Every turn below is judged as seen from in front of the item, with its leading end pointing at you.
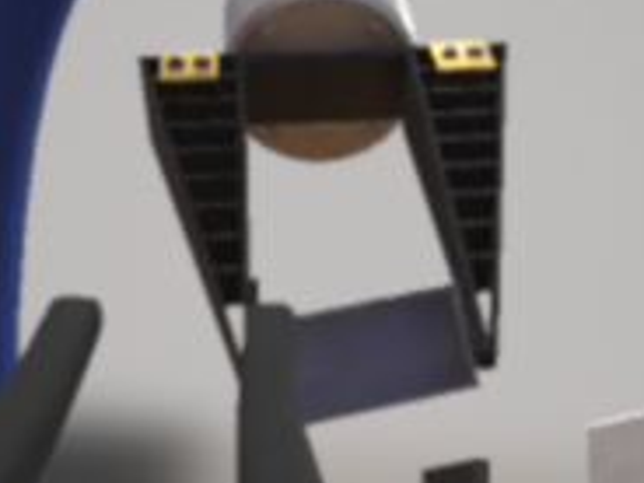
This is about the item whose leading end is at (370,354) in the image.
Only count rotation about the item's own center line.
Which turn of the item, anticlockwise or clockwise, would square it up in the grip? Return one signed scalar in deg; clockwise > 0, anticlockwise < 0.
9
